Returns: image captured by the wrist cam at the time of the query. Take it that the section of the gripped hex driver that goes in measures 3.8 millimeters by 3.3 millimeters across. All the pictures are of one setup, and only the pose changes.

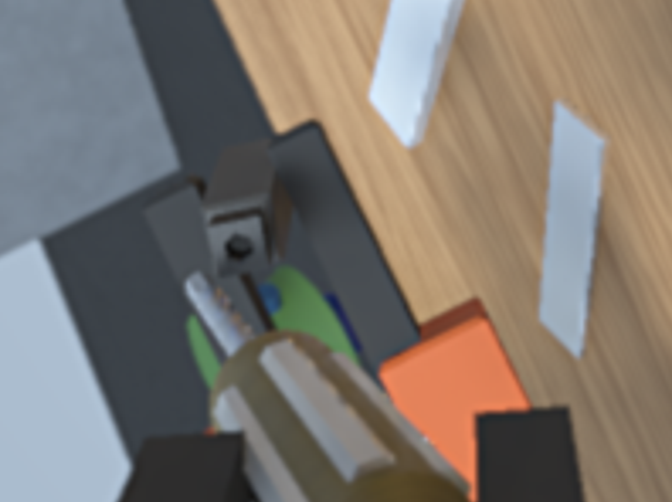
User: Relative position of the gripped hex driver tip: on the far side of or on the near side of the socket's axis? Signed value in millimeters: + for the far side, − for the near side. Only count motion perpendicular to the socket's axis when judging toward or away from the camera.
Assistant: 5.5

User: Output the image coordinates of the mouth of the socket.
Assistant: [238, 247]

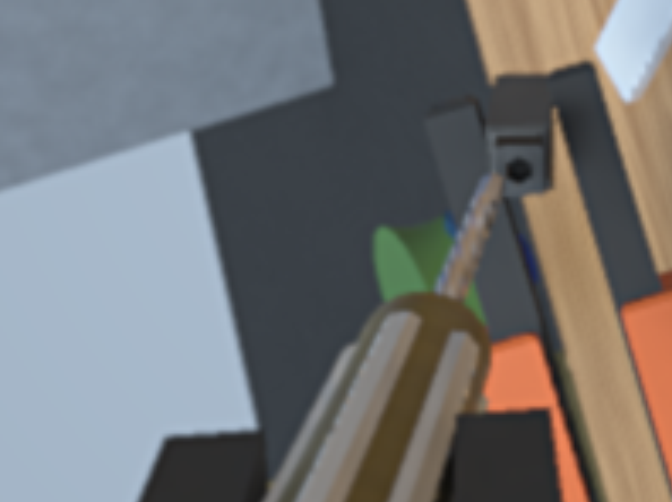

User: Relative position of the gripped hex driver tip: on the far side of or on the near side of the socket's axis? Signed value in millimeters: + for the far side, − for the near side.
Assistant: 0.4

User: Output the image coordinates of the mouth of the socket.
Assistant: [518, 171]

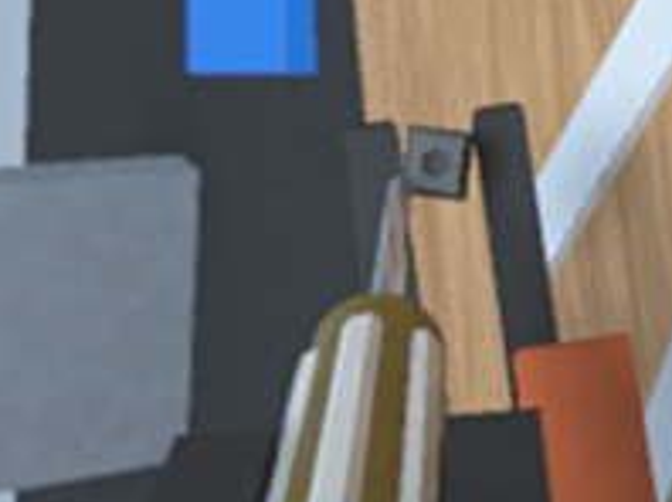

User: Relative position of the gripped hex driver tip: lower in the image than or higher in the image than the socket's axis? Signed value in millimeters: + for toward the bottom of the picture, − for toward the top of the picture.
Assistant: 3.5

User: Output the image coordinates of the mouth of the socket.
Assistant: [435, 163]

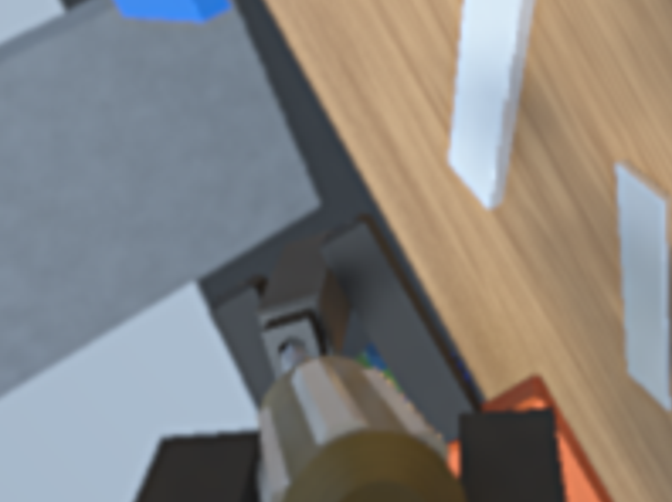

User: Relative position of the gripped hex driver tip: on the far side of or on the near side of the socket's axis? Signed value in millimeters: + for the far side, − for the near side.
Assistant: -2.8

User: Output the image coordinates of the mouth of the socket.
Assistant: [292, 350]

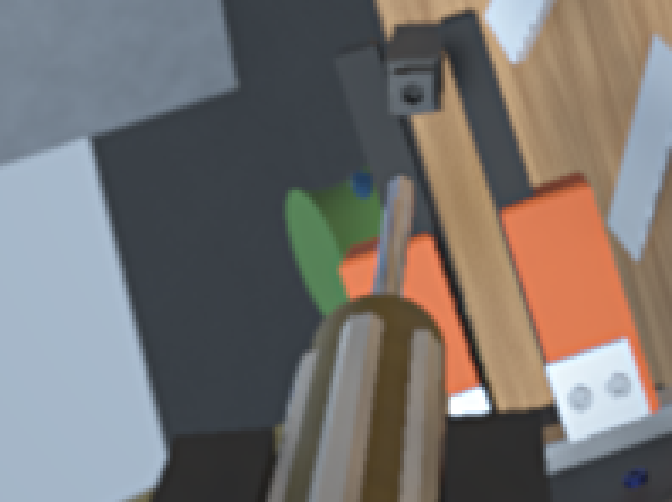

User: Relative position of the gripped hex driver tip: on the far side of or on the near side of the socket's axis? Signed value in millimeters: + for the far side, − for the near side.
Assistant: 0.0

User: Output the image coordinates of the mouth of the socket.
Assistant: [413, 94]

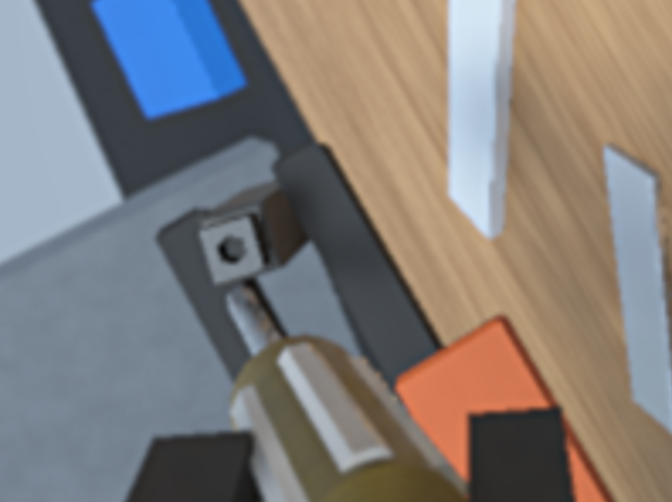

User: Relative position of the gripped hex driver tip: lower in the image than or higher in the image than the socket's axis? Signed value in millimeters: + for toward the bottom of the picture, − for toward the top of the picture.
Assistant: 6.8

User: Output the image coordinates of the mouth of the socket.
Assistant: [231, 250]

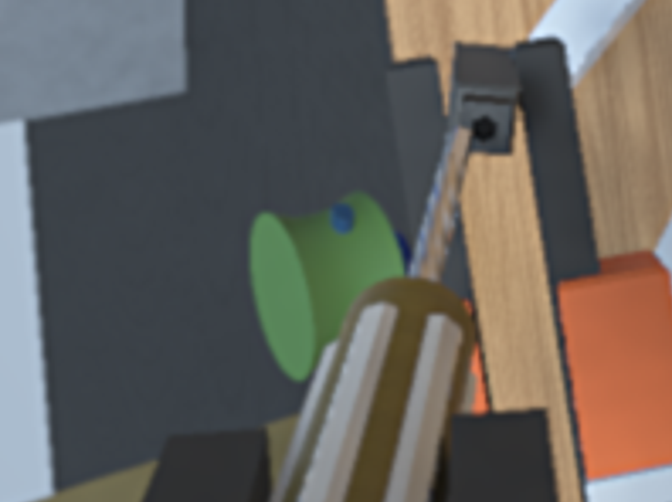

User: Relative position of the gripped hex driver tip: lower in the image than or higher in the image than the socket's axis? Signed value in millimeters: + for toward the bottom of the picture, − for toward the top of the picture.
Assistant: -0.1

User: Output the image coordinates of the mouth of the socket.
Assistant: [484, 129]

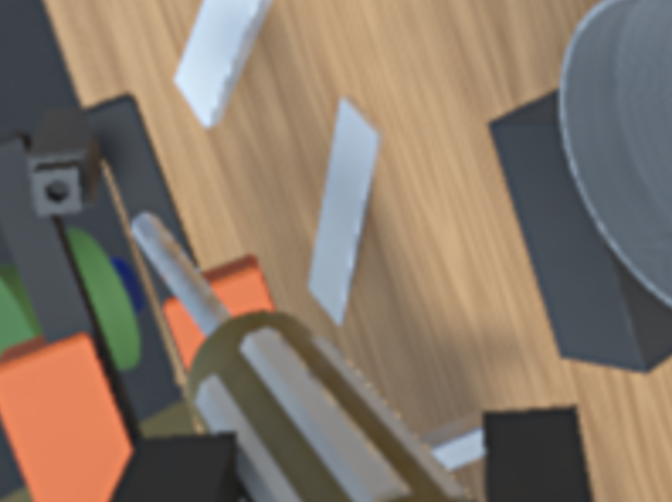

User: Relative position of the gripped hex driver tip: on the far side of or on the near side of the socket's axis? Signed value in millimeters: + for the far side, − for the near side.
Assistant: -15.5

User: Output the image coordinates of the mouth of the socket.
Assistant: [57, 191]
